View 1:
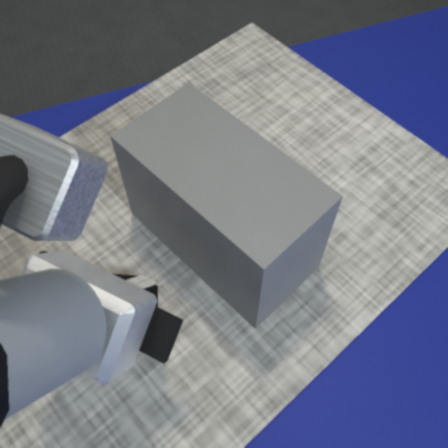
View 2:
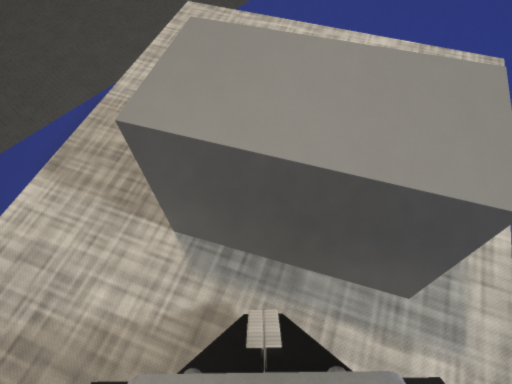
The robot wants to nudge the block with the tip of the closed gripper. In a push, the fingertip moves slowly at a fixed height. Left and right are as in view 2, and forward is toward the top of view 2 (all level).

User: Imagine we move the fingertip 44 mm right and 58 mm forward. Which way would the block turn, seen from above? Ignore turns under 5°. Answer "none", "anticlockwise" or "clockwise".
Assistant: anticlockwise

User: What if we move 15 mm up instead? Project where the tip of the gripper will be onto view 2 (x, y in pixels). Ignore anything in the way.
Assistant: (263, 316)
